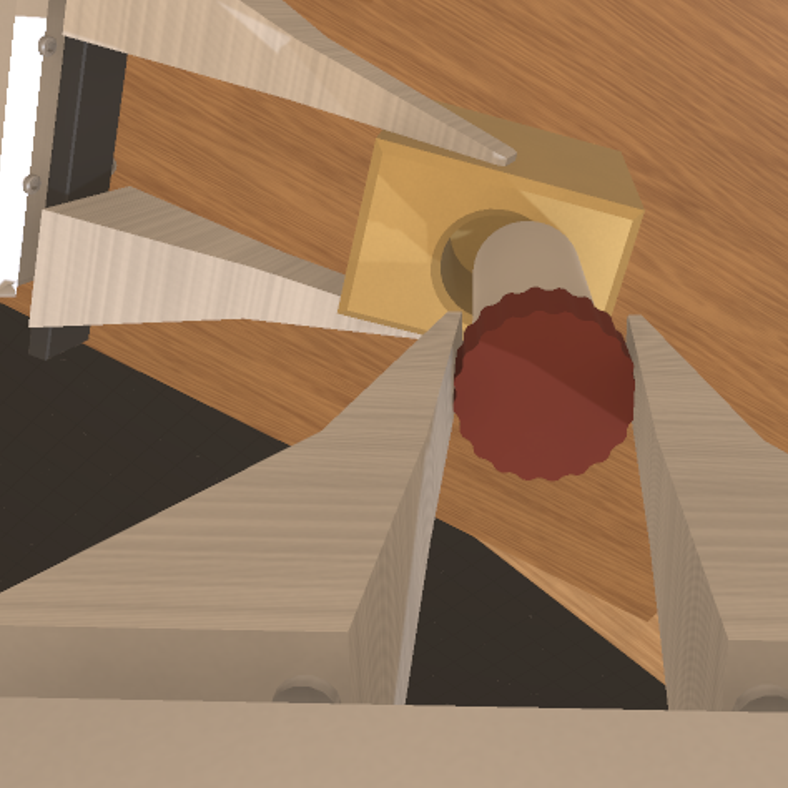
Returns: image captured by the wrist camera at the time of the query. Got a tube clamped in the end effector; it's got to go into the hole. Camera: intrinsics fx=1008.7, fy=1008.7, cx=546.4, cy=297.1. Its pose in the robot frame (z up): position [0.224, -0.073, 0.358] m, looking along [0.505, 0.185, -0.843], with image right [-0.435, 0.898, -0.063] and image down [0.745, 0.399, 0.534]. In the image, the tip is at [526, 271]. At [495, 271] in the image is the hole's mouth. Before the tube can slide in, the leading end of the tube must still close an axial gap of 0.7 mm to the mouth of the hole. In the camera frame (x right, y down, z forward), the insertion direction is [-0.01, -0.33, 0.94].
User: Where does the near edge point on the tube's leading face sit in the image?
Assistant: [530, 225]
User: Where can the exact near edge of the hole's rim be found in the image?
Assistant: [498, 217]
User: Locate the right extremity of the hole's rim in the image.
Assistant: [550, 275]
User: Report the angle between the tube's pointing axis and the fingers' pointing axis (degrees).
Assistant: 4°
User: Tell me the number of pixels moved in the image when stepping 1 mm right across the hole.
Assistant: 4.4
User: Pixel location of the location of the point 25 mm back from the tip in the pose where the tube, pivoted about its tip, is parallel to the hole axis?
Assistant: [525, 309]
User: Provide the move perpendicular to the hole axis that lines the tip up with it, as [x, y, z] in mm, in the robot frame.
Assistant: [3.2, -6.4, 0.6]
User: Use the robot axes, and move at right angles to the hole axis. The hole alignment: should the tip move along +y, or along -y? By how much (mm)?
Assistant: -y, 6.4 mm
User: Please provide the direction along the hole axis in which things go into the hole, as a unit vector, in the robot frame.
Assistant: [0.23, 0.03, -0.97]
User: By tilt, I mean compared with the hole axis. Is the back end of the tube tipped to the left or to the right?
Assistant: right
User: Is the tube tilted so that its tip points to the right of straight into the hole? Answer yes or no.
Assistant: no
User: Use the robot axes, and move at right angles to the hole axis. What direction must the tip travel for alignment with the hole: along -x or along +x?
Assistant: +x
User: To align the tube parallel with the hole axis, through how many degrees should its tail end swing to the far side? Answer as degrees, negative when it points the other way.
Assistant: 1
